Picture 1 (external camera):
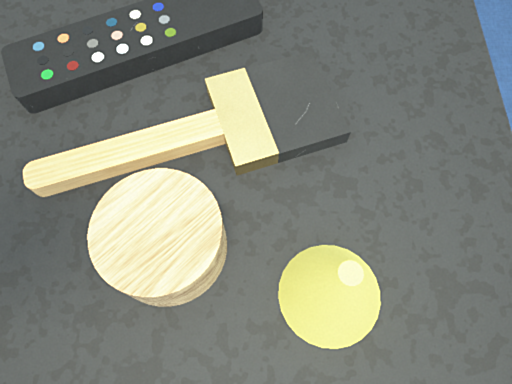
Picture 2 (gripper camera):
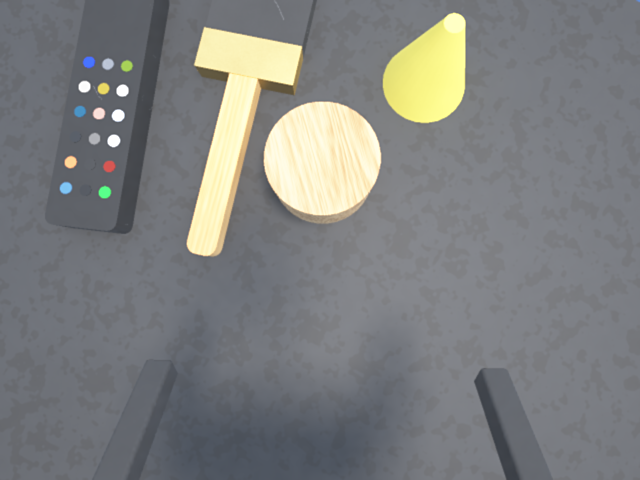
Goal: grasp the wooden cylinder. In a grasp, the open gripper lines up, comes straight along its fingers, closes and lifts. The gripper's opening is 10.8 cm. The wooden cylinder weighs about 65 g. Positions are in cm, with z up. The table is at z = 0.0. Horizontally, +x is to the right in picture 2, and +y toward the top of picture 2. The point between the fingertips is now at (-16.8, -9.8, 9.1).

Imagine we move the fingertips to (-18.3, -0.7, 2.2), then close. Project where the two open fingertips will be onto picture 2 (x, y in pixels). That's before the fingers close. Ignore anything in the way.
(206, 174) and (391, 176)

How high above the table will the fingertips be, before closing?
2.2 cm

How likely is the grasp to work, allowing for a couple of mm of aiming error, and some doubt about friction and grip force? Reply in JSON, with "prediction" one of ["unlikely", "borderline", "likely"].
{"prediction": "likely"}

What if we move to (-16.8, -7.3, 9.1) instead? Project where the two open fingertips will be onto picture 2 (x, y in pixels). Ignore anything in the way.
(178, 296) and (473, 303)

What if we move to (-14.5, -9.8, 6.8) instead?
(252, 352) and (507, 358)

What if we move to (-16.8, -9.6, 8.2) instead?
(186, 353) and (466, 360)

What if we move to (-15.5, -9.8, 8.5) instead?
(216, 362) and (503, 369)

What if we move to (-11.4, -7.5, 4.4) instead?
(325, 294) and (543, 299)

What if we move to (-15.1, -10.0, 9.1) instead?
(221, 373) and (524, 381)
